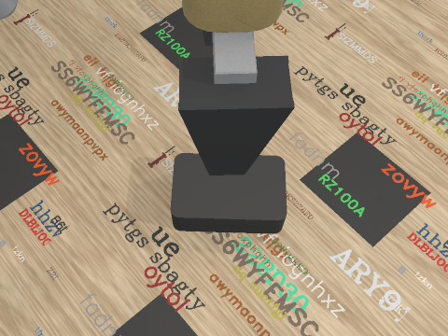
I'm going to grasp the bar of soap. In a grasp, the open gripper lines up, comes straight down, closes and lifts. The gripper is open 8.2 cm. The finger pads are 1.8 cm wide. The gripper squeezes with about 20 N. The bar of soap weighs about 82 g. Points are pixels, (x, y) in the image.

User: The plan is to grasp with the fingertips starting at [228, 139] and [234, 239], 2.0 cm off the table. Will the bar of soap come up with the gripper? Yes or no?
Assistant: Yes
